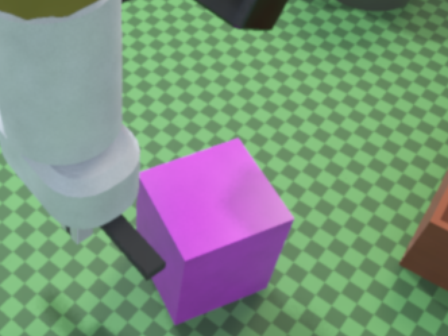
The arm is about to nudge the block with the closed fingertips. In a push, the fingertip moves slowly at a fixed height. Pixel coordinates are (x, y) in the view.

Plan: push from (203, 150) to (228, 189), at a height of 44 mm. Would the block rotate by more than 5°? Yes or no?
Yes
